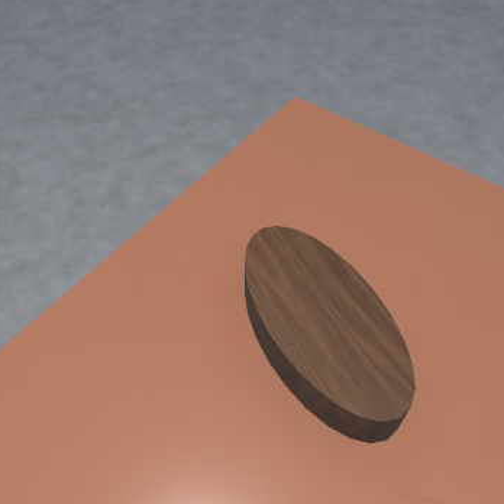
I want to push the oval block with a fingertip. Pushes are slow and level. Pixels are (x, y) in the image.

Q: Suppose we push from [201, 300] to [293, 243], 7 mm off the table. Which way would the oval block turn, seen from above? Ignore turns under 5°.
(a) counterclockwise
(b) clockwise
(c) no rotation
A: b
